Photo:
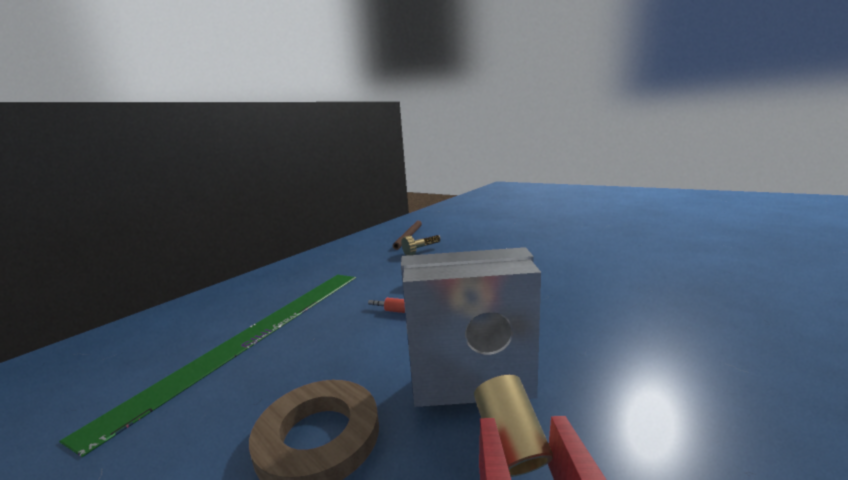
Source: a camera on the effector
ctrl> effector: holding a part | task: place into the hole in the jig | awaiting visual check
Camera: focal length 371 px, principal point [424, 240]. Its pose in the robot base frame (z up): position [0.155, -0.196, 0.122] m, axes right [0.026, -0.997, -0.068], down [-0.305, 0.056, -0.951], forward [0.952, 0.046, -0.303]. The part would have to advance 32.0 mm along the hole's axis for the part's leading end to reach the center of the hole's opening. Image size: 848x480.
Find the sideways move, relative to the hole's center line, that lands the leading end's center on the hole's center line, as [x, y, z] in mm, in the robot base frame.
[0.2, -3.4, -0.4]
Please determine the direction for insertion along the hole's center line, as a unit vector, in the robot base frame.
[1.00, 0.05, 0.00]
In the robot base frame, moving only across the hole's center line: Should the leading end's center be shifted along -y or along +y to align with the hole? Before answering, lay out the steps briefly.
Move right ≈ 3.1 mm, along [0.04, -0.97, 0.25]
Move to the far side ≈ 1.3 mm, along [0.01, -0.25, -0.97]
y: 3.1 × -0.97 + 1.3 × -0.25 = -3.3 mm
=> -y
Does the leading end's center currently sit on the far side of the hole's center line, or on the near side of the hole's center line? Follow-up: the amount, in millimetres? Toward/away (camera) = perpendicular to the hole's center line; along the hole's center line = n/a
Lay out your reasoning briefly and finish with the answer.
Leading end at [497, 387], hole at [489, 333]
Gap along the axis ≈ 32.0 mm
Pushed straight in, it lands at [480, 333]
Its miss has a component of 2.7 px to the near side
Scale that way ≈ 2.17 px/mm
Offset = 2.7 / 2.17 = 1.2 mm
=> 1.2 mm to the near side
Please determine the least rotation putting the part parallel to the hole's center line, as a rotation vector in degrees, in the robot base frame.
[-1, 25, -11]
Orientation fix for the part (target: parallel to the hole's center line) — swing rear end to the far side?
no
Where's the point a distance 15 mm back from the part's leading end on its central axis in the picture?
[515, 436]
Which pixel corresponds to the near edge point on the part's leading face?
[494, 377]
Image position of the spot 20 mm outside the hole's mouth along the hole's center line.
[499, 364]
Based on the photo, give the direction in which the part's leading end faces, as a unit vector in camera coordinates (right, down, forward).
[-0.22, -0.66, 0.72]
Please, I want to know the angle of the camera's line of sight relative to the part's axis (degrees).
68
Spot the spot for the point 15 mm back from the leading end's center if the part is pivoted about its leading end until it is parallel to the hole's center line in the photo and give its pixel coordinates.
[508, 424]
